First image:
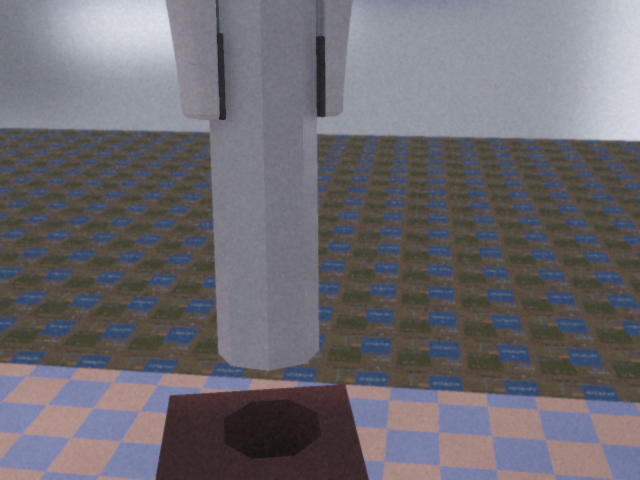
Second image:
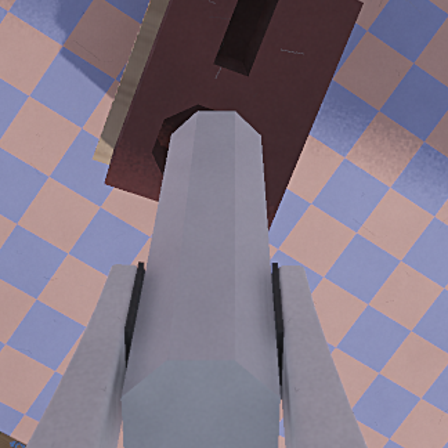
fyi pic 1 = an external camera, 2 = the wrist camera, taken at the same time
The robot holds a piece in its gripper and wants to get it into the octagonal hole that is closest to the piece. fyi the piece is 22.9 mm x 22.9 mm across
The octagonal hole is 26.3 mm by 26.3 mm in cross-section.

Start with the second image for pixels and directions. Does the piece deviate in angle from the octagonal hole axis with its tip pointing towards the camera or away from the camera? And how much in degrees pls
towards, 7 degrees
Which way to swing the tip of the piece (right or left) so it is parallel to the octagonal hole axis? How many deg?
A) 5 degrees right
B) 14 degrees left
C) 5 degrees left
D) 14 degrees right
C
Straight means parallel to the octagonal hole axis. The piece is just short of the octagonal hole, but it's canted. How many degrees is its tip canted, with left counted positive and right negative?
-5°
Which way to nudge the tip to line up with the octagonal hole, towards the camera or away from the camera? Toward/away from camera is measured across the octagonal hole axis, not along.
away
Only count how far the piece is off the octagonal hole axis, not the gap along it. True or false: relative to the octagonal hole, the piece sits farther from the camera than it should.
False
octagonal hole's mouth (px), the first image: (271,427)
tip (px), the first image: (268,351)
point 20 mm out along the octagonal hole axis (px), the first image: (269,363)
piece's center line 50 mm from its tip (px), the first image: (264,148)
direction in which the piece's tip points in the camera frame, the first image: [0.01, 0.98, 0.20]
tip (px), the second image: (216,151)
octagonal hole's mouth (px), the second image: (199,150)
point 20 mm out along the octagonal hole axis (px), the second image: (201,174)
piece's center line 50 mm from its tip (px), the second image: (209,270)
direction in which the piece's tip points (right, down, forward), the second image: [-0.02, -0.32, 0.95]
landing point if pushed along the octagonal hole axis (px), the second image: (211,119)
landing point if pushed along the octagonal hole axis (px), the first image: (272,450)
